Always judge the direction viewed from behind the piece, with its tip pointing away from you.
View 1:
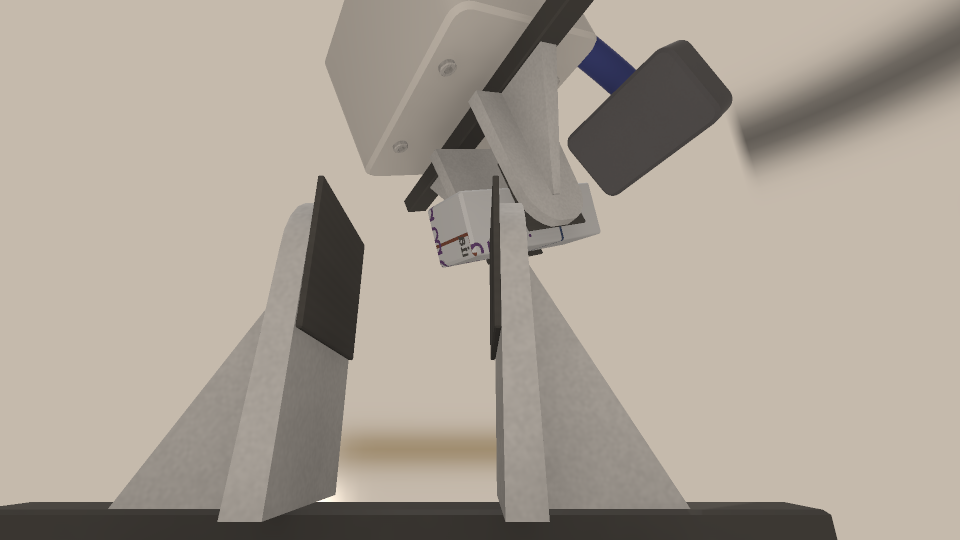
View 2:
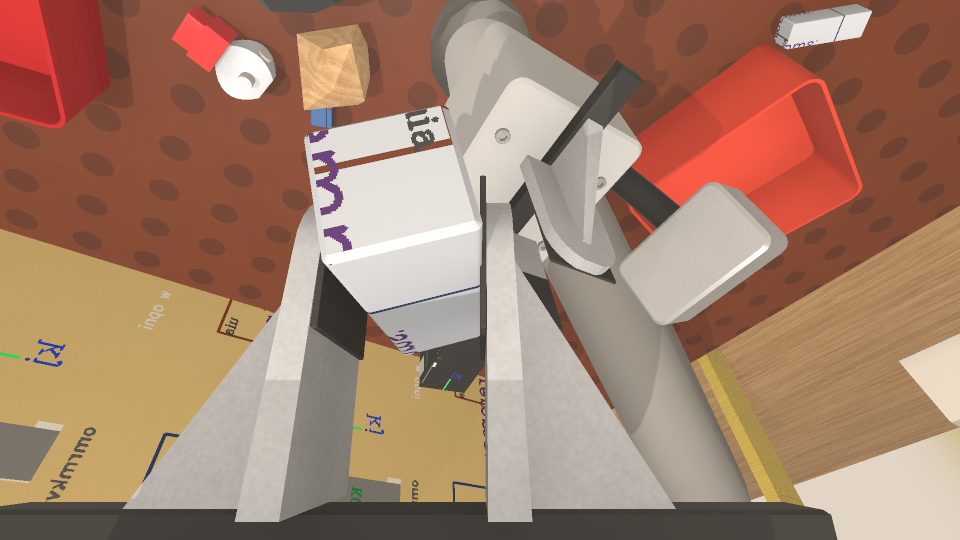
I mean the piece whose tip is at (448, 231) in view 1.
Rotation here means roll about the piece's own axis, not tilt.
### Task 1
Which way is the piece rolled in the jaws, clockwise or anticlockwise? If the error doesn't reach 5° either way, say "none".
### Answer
anticlockwise
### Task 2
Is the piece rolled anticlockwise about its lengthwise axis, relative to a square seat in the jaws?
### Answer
yes
